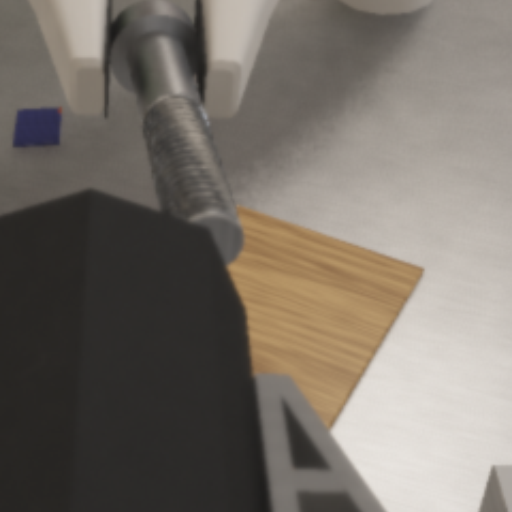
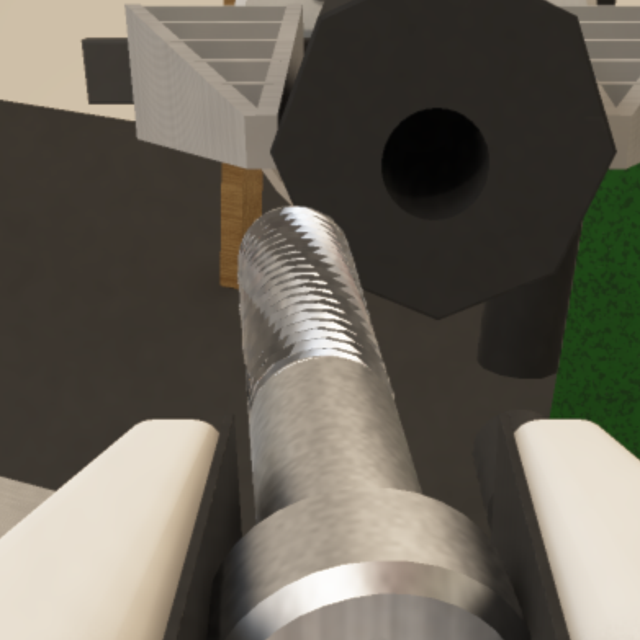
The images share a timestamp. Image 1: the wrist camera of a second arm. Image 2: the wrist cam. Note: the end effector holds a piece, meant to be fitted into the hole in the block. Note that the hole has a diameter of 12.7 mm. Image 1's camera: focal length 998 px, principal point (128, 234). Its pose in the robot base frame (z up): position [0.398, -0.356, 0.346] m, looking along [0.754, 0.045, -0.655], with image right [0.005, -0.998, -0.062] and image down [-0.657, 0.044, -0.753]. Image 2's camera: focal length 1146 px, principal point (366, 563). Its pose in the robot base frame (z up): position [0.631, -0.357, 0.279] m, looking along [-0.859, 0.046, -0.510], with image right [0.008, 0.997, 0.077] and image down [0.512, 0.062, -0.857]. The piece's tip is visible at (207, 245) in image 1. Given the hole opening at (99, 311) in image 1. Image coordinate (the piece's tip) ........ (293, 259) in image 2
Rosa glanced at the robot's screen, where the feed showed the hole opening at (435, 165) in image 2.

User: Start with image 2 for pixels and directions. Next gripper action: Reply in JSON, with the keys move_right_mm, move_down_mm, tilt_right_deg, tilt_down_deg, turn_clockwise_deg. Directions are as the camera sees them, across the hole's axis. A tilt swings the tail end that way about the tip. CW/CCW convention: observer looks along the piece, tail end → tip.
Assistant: {"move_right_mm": 15.7, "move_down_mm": -5.8, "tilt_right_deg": -7, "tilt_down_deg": -5, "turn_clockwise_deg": 0}
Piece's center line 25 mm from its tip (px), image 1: (183, 156)
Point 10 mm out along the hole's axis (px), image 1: (102, 260)
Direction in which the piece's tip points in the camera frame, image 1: [0.10, 0.60, -0.79]
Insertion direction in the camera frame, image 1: [-0.01, 0.67, -0.74]
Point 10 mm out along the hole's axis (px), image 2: (440, 183)
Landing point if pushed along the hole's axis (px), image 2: (302, 215)
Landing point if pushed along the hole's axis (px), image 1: (214, 343)
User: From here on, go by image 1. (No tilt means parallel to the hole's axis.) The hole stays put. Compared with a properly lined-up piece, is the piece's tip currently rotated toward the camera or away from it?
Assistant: The tip is rotated 5° toward the camera.
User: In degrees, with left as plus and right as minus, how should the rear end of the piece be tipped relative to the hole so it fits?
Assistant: -7°
